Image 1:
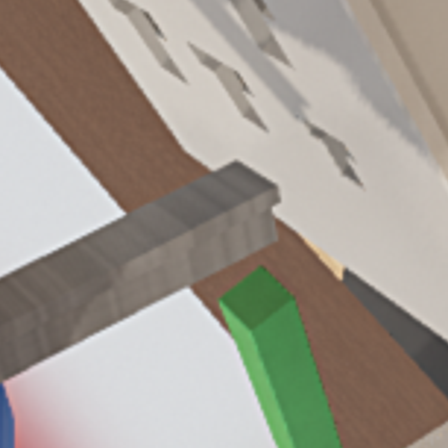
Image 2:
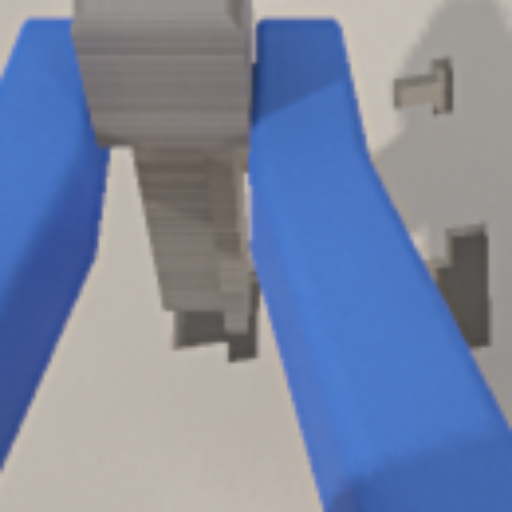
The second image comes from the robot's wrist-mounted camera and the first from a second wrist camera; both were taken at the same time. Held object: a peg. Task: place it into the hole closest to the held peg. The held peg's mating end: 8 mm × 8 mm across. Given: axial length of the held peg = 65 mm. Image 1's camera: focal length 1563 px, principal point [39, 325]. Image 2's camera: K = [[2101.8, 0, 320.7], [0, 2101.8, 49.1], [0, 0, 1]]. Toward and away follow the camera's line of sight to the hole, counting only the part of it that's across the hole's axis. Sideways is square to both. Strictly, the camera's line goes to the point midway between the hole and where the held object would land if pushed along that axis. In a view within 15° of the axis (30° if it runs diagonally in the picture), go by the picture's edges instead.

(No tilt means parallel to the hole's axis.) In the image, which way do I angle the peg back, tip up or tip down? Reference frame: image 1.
Tip up

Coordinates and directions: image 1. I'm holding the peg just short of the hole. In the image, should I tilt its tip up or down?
Up

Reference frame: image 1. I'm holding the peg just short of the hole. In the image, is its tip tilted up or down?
Down

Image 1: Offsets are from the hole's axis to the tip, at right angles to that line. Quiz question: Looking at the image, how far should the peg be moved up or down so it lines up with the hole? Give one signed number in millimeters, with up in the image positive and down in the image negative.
-1.7 mm

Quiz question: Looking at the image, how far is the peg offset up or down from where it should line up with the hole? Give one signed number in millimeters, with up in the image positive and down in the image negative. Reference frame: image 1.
+1.7 mm

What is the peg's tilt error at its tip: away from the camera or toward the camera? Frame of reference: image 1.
The tip is off by 15° away from the camera.

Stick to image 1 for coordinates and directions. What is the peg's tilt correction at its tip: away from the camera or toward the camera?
The tip needs 15° toward the camera.

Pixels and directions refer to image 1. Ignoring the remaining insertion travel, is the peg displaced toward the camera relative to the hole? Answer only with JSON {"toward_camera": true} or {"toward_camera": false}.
{"toward_camera": true}

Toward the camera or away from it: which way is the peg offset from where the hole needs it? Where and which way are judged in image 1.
Toward
